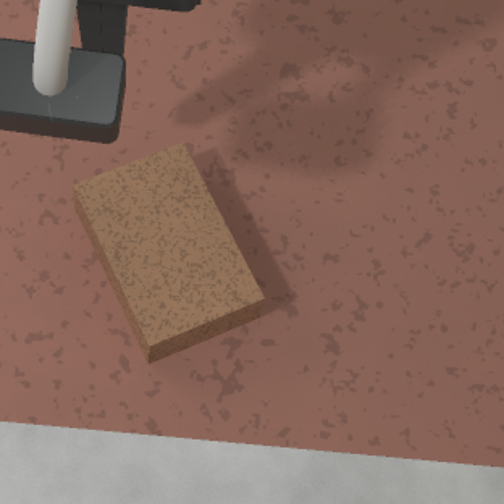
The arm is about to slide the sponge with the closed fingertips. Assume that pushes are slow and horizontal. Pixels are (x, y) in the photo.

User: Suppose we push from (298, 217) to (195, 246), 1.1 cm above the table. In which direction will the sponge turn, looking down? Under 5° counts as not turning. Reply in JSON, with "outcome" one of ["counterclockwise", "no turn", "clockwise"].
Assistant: {"outcome": "no turn"}
